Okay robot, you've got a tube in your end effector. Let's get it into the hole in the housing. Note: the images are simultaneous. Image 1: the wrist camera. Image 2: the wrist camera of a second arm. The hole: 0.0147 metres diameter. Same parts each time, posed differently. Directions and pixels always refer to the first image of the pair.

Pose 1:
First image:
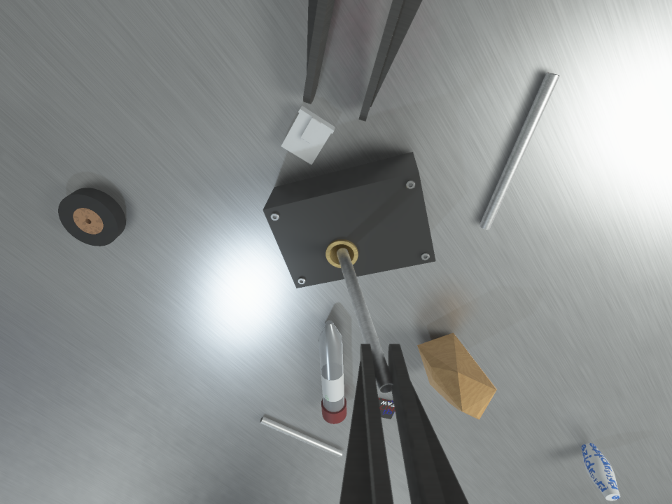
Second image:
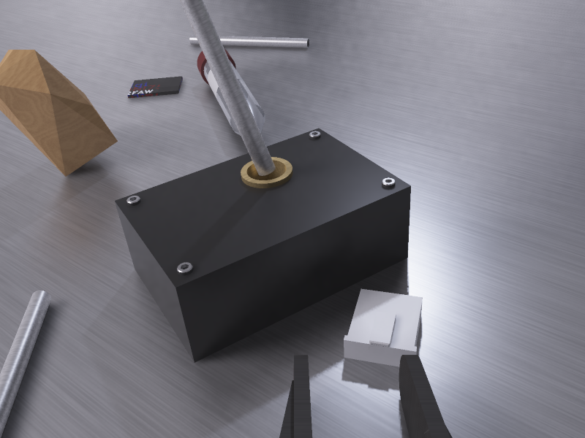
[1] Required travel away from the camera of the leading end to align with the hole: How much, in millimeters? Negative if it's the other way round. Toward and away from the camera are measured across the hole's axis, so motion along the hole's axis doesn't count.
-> 2.2

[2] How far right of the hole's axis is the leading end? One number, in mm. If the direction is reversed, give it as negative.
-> 0.1

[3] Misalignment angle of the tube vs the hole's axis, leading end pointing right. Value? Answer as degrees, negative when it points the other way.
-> -15

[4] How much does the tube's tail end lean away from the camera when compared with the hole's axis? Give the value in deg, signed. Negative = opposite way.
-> 4

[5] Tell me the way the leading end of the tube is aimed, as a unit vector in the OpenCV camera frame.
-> [-0.19, -0.60, 0.77]

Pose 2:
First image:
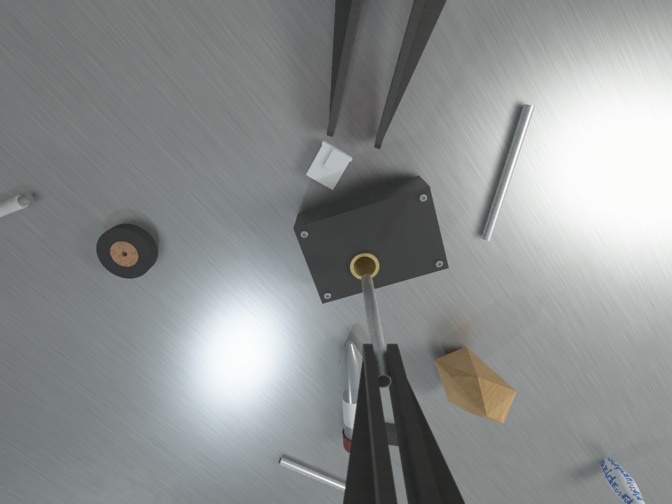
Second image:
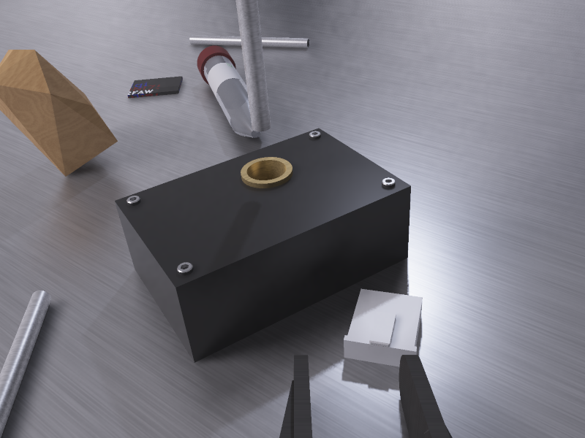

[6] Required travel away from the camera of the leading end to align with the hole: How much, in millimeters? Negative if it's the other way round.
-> 0.0

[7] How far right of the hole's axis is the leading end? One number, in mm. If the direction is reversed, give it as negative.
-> 0.0

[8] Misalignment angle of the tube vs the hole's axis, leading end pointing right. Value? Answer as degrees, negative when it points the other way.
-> 0

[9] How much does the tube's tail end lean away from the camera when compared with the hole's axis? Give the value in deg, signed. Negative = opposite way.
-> 0

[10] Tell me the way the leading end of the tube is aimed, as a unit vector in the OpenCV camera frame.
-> [0.00, -0.39, 0.92]

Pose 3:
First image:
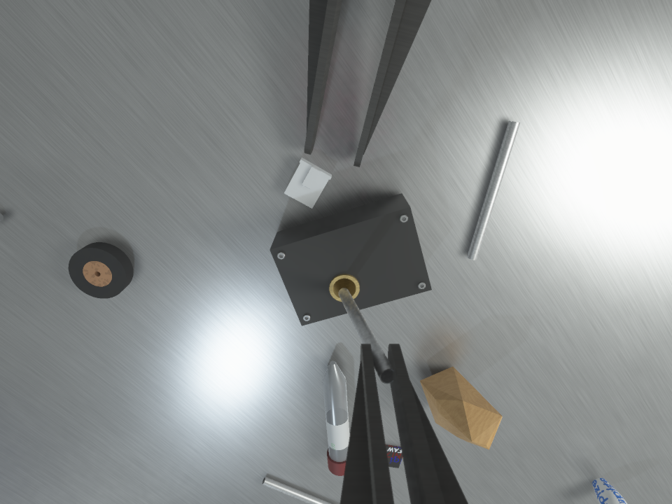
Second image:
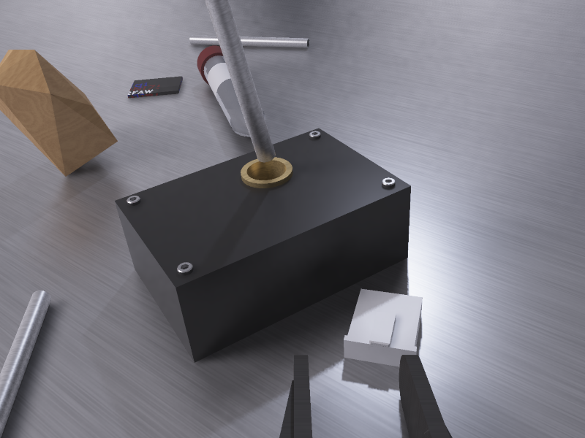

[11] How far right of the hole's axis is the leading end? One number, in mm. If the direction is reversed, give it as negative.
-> -0.6

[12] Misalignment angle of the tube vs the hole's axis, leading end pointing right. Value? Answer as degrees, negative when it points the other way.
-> -10

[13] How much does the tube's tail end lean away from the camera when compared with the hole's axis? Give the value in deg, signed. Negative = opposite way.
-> -7

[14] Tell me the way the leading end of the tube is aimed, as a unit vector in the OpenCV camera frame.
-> [-0.17, -0.26, 0.95]
